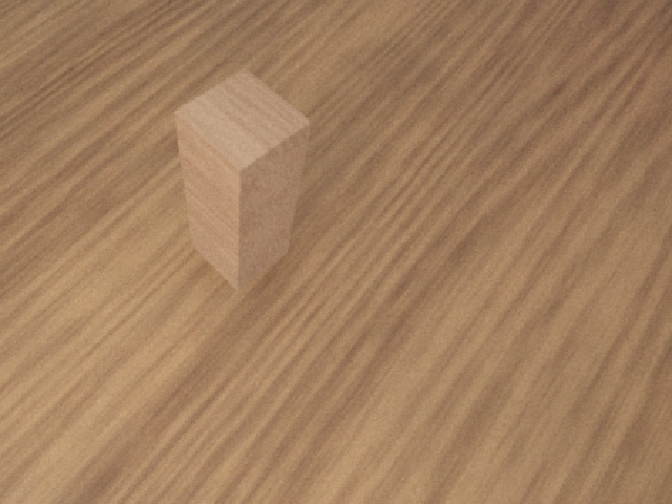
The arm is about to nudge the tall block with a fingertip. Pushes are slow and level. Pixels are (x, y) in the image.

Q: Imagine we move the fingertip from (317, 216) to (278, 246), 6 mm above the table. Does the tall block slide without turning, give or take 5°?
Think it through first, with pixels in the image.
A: In the image, it goes mostly left.
The center of mass is at (240, 194). Projected to the push's height, it's at (239, 242).
The push's line passes below the center of mass.
Pushing left, below the center of mass, turns it clockwise.
Answer: No
